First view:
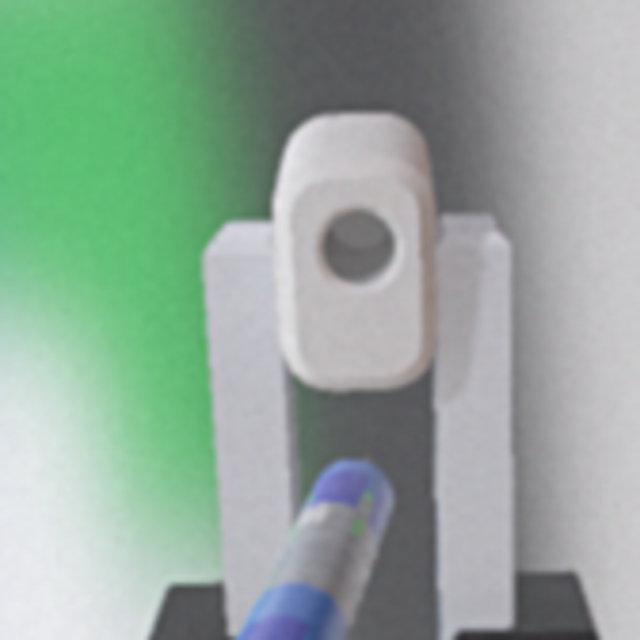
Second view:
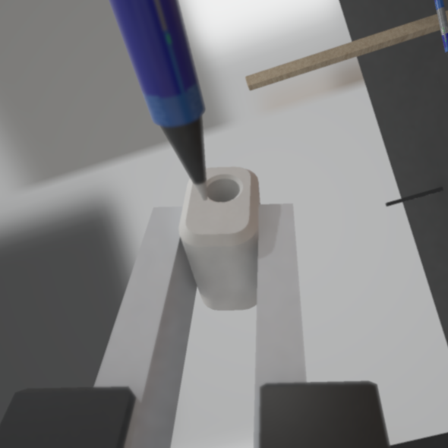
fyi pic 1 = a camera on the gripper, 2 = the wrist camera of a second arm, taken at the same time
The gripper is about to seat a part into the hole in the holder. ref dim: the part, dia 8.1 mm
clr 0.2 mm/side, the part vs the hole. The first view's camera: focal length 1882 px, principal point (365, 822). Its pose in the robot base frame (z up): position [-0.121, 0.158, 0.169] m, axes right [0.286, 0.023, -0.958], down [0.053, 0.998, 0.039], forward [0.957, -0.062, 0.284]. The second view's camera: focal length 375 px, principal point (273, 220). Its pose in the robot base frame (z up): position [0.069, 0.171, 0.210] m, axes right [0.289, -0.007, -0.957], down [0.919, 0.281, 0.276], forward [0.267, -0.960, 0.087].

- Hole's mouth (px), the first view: (359, 249)
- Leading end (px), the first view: (368, 463)
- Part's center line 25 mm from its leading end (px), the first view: (345, 517)
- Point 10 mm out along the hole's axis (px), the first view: (358, 269)
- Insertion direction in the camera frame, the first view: [0.01, -0.49, 0.87]
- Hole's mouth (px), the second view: (222, 187)
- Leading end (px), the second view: (205, 199)
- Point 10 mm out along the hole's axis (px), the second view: (217, 156)
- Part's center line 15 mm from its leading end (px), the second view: (182, 125)
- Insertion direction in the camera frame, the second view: [0.02, 0.66, 0.75]
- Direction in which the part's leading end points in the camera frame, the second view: [0.11, 0.73, 0.68]
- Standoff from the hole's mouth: 16.5 mm
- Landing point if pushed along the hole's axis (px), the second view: (217, 252)
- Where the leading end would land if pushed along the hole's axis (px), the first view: (369, 419)
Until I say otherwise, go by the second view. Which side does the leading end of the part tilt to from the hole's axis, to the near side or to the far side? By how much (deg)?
7.1 degrees to the near side
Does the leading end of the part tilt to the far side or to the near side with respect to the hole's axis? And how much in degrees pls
7.1 degrees to the near side
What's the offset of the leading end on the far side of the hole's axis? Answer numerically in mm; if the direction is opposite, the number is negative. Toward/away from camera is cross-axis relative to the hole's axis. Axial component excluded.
-19.6
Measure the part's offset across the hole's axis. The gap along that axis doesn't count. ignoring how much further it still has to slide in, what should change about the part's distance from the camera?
make it farther
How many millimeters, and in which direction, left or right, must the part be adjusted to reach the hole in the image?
4.0 mm, right
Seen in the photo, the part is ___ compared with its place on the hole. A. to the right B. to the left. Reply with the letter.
B
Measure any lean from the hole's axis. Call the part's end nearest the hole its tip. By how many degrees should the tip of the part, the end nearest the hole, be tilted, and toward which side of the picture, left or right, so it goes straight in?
3.4° to the left
